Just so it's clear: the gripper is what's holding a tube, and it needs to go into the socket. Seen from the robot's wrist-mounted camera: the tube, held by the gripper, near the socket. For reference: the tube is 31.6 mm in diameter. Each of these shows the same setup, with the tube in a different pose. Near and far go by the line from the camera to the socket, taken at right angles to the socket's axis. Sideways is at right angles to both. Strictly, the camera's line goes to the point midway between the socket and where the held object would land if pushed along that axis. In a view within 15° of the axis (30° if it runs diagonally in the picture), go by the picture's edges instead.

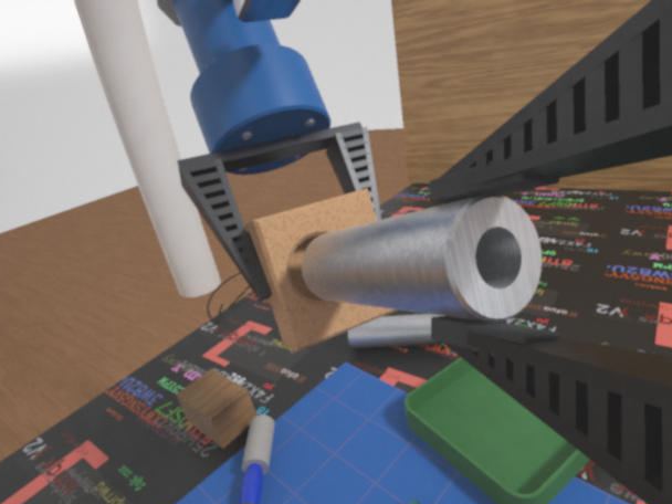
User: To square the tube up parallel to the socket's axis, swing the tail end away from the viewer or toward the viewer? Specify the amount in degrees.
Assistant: 3° toward
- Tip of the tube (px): (334, 266)
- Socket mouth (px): (322, 268)

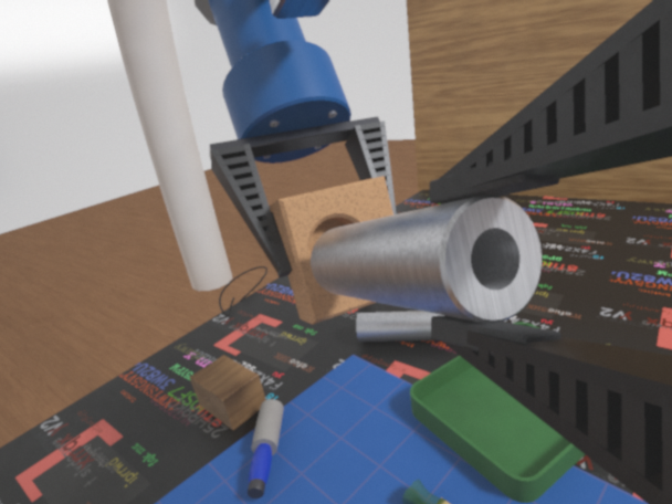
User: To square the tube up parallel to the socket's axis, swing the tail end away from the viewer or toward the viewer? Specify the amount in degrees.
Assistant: 1° toward
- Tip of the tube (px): (343, 261)
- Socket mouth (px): (340, 247)

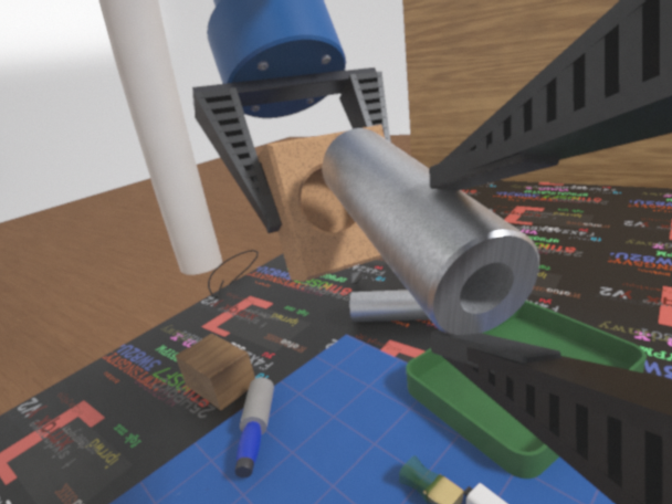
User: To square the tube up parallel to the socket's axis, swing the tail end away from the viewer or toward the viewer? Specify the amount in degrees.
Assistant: 16° away
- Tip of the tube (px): (356, 164)
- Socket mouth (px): (334, 199)

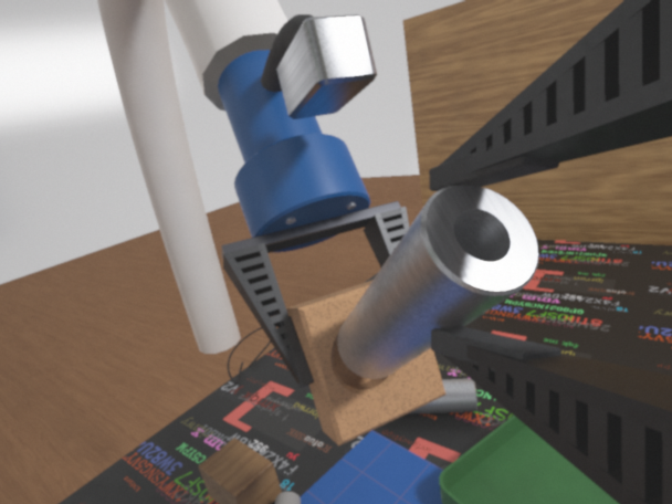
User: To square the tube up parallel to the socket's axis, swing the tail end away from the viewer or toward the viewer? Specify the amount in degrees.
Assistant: 12° away
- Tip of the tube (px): (371, 343)
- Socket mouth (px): (366, 355)
